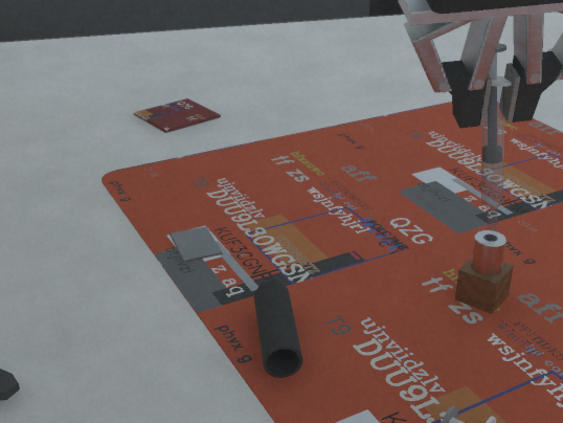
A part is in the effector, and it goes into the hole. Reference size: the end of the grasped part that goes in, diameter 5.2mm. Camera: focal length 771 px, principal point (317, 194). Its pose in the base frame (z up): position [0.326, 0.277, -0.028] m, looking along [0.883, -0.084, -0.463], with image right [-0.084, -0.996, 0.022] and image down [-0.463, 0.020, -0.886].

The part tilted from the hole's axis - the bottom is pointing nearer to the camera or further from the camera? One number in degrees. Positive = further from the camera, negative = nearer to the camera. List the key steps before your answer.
If it were straight, the part would be seen about 61° from end-on
It's seen about 64° from end-on
Its top leans 64 - 61 = 3° further from the camera, so its bottom points nearer to the camera
=> -3

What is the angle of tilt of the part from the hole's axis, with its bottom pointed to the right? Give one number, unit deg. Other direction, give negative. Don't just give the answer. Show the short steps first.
Bottom at (492, 229)
50 mm back along its center line: (492, 133)
If it were straight, that would be at (505, 135)
The difference has a component of 13.9 px to the left
At about 2.19 px/mm, that's 13.9 / 2.19 = 6.3 mm
Its top leans asin(6.3 / 50) = 7° that way, so its bottom points to the right
=> 7

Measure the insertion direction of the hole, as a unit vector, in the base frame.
[0.00, 0.00, -1.00]

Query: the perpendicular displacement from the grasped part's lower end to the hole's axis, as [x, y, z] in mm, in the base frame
[0.7, 0.0, 0.0]

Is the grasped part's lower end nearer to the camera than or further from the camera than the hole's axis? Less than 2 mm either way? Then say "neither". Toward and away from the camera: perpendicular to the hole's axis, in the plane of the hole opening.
neither

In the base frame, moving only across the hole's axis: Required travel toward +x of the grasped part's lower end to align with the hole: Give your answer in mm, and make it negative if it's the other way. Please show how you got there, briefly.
Move to the right ≈ -0.2 mm, along [-0.34, -0.94, 0.00]
Move further from the camera ≈ 0.6 mm, along [0.94, -0.34, 0.00]
x: -0.2 × -0.34 + 0.6 × 0.94 = 0.6 mm
=> 0.6
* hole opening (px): (490, 237)
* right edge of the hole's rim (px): (497, 238)
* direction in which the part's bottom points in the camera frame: [0.09, 0.92, 0.39]
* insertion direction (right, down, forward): [-0.02, 0.89, 0.46]
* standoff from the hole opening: 5.4 mm
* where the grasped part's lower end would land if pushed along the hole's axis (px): (490, 238)
